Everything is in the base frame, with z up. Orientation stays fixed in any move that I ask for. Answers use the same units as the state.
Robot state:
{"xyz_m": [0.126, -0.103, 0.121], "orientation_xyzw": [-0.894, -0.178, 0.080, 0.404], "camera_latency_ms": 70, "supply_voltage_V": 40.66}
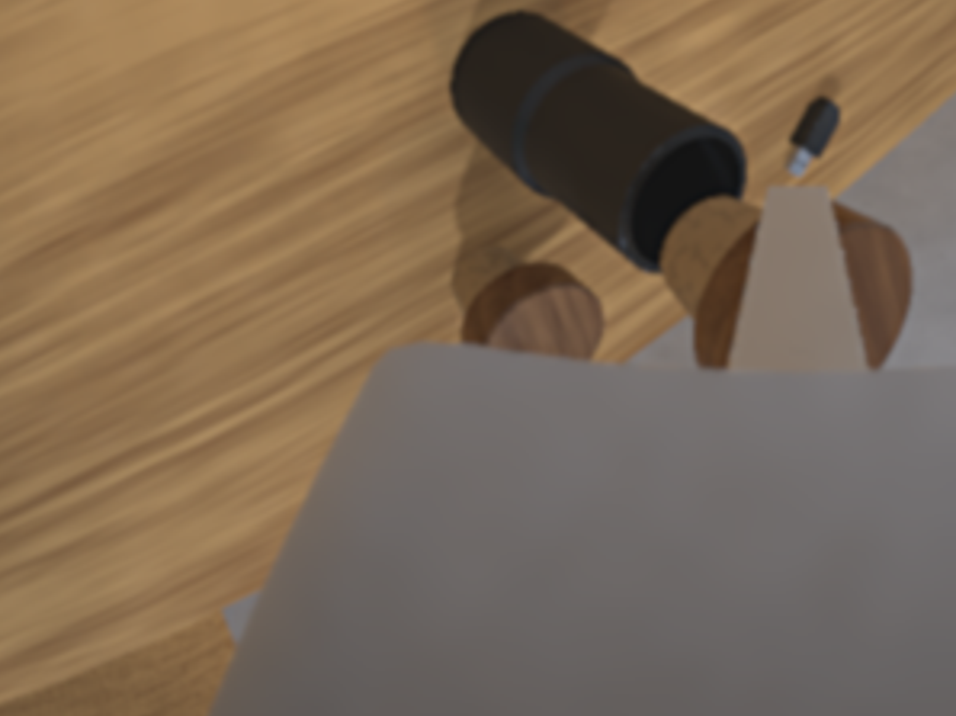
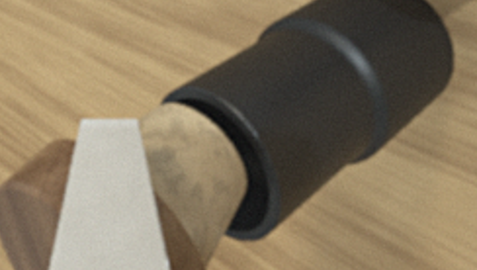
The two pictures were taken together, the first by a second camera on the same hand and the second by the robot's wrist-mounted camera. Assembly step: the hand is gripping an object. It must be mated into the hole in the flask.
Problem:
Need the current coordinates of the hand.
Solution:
[0.126, -0.103, 0.121]
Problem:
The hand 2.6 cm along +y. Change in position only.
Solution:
[0.000, 0.026, 0.000]
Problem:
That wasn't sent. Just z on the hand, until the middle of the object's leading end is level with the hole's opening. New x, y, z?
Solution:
[0.126, -0.103, 0.113]
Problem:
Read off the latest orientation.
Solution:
[-0.894, -0.178, 0.080, 0.404]
